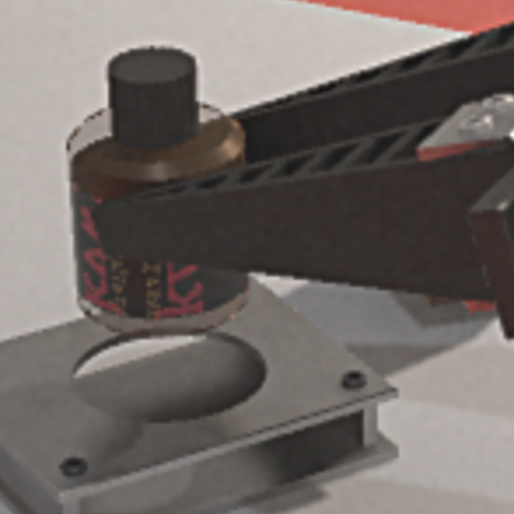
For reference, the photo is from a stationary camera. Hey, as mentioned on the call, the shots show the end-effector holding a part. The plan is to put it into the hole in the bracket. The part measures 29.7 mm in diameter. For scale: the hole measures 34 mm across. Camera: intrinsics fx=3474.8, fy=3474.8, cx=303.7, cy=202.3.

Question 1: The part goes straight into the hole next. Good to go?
Yes. It's lined up and straight, so guide it straight in.
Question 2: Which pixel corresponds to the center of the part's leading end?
(164, 303)
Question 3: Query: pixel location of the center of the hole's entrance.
(169, 373)
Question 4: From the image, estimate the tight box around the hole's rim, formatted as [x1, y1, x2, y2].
[70, 326, 266, 422]
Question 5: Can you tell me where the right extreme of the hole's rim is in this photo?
(267, 368)
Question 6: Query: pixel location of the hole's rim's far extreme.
(166, 326)
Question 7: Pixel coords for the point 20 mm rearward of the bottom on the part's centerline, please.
(158, 198)
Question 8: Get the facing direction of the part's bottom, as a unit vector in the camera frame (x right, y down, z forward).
[0.03, 0.89, 0.45]
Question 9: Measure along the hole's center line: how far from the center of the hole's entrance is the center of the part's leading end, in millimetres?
13.9 mm
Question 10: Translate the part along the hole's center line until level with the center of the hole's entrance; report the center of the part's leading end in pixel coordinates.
(168, 374)
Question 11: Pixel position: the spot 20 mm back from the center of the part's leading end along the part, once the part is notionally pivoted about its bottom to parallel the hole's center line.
(159, 198)
